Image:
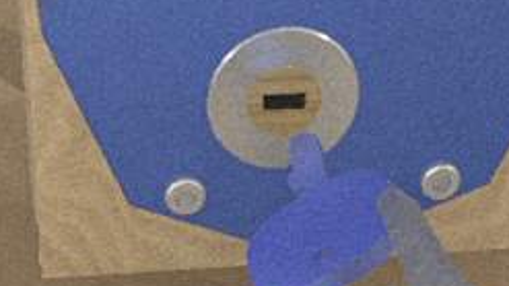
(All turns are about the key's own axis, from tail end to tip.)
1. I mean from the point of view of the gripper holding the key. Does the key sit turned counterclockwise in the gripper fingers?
no
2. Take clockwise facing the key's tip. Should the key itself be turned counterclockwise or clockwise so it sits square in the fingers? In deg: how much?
clockwise, 21°
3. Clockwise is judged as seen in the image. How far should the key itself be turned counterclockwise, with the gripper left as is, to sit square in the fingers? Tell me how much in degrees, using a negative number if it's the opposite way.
21
